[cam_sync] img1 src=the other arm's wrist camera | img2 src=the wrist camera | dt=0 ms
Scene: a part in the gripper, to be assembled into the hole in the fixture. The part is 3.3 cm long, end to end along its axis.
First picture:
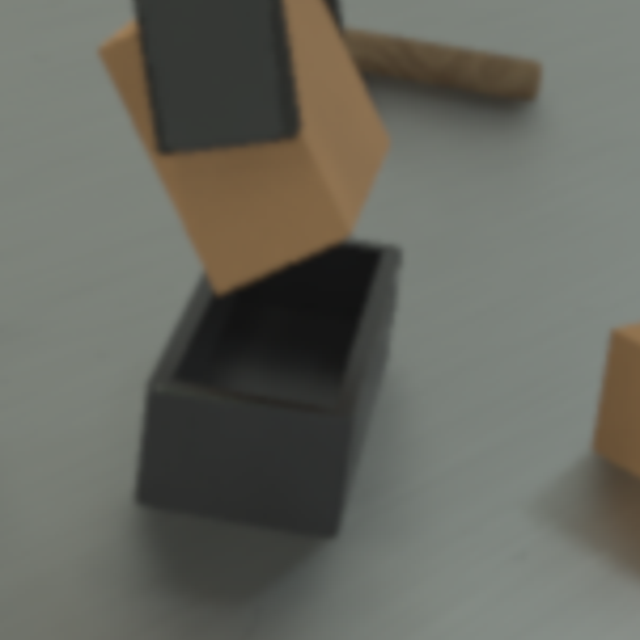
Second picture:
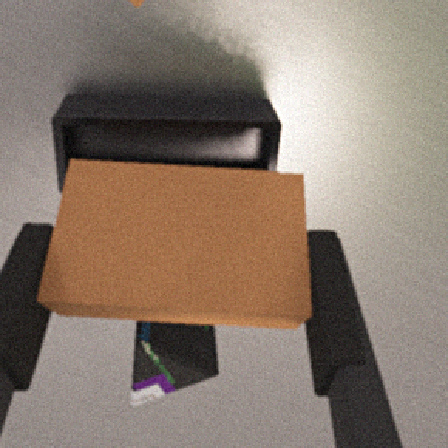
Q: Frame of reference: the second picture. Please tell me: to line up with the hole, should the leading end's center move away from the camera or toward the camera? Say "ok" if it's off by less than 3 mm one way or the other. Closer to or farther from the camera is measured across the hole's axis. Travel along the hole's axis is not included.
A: ok
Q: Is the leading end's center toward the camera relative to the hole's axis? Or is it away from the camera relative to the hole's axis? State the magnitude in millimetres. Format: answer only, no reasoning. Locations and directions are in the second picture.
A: 2 mm toward
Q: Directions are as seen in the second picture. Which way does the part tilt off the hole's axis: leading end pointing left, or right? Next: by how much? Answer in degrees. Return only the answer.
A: 6° right
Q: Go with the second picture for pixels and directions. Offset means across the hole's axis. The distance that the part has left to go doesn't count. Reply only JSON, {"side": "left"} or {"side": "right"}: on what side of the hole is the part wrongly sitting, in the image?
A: {"side": "right"}
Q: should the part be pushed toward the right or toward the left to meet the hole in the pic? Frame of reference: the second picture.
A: toward the left
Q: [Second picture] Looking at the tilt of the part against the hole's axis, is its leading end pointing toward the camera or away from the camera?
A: toward
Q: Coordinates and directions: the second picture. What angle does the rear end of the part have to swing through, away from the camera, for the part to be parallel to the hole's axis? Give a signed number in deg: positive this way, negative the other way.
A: -34
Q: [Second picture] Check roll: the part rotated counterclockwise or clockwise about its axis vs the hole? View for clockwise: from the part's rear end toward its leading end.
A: counterclockwise
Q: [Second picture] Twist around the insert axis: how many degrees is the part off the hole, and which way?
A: 2°, counterclockwise
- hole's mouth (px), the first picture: (285, 309)
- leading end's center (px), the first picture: (311, 213)
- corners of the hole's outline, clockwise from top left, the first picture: (244, 226), (384, 249), (334, 408), (170, 380)
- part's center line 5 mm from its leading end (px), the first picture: (294, 179)
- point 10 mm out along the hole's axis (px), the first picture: (294, 240)
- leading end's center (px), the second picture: (188, 181)
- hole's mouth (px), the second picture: (169, 158)
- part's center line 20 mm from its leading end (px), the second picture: (181, 258)
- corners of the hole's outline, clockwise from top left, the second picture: (61, 124), (273, 128), (266, 189), (67, 188)
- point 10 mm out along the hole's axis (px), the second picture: (168, 176)
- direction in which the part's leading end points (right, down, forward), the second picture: [0.05, -0.86, 0.51]
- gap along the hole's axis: 16 mm
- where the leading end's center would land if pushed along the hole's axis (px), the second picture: (187, 152)
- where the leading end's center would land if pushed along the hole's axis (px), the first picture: (296, 325)
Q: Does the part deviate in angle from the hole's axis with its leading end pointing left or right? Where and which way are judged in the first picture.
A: right
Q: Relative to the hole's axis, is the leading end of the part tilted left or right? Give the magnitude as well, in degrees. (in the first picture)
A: 33° right
